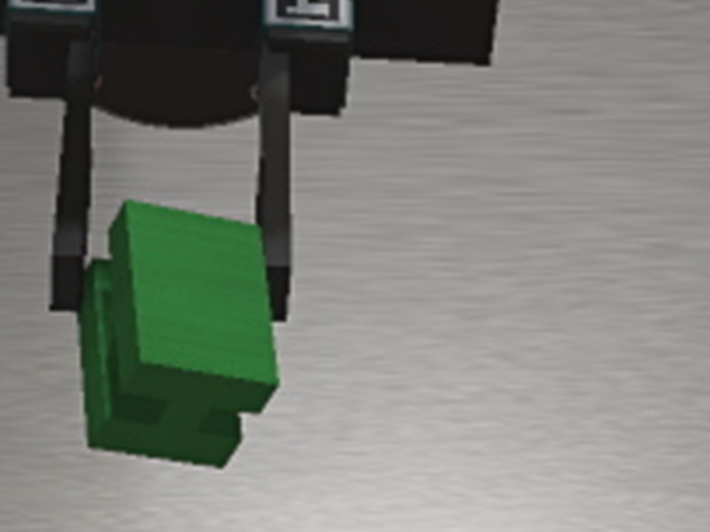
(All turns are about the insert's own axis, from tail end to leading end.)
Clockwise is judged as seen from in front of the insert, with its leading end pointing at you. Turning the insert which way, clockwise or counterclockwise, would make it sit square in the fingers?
Counterclockwise

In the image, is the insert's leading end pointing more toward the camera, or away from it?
Toward

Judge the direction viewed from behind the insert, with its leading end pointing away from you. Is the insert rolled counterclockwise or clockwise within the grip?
Counterclockwise

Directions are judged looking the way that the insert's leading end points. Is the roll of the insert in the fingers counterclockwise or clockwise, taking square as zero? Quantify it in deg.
Counterclockwise, 19°
